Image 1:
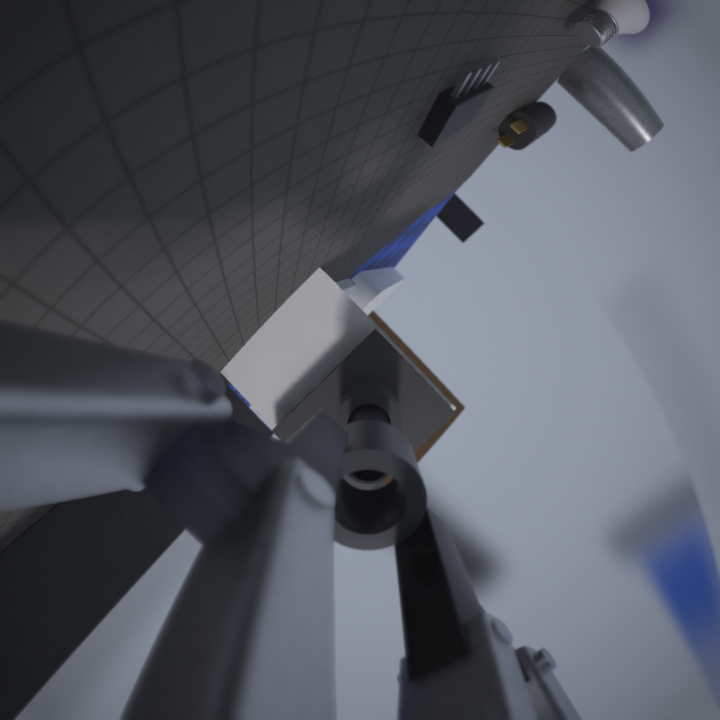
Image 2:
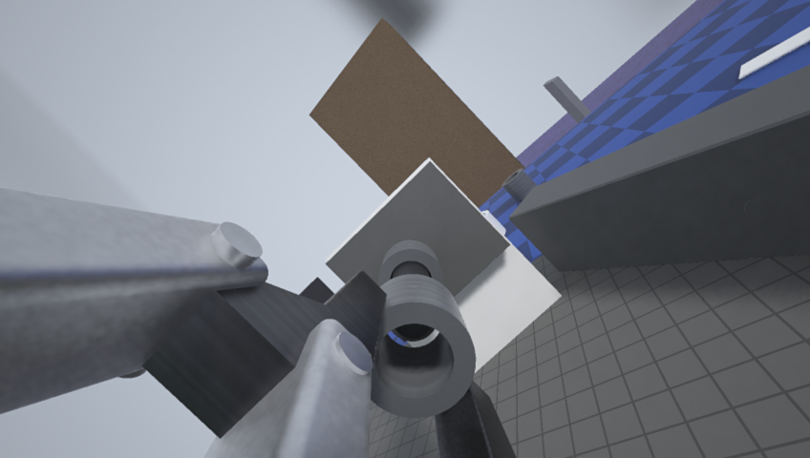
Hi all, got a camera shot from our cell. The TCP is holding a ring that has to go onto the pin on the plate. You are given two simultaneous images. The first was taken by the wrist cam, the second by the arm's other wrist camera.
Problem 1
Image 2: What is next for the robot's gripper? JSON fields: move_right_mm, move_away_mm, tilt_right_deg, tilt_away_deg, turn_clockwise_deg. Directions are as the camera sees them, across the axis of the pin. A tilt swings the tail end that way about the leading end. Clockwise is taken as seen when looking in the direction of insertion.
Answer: {"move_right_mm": -0.1, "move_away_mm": 0.1, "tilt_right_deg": 0, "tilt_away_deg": 0, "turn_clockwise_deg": 0}
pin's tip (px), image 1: [368, 463]
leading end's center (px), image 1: [368, 463]
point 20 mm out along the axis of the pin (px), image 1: [368, 502]
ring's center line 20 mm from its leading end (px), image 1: [367, 502]
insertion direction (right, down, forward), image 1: [0.03, -0.10, 0.99]
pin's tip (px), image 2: [412, 318]
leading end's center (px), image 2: [412, 318]
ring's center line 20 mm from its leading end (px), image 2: [414, 360]
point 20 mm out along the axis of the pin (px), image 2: [414, 359]
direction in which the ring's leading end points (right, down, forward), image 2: [0.03, -0.10, 0.99]
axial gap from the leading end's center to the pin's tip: 0 mm
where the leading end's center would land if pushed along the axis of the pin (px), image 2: [412, 318]
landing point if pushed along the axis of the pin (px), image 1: [368, 463]
